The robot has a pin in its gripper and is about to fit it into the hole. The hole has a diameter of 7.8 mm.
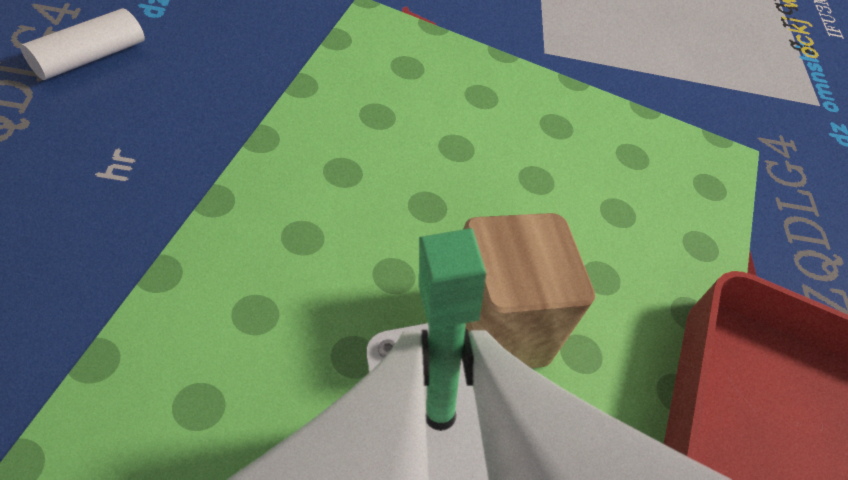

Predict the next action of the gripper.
It's lined up and straight, so slide it straight in.
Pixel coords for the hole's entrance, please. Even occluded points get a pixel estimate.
[440, 415]
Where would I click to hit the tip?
[440, 408]
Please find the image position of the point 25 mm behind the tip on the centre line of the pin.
[444, 363]
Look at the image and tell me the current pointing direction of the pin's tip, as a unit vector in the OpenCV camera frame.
[-0.01, 0.57, 0.82]
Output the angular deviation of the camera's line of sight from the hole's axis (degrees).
21.5
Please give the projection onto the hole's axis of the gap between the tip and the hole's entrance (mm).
4.4
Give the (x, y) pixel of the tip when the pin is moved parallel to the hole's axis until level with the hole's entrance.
[440, 415]
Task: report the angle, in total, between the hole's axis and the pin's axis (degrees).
0.0
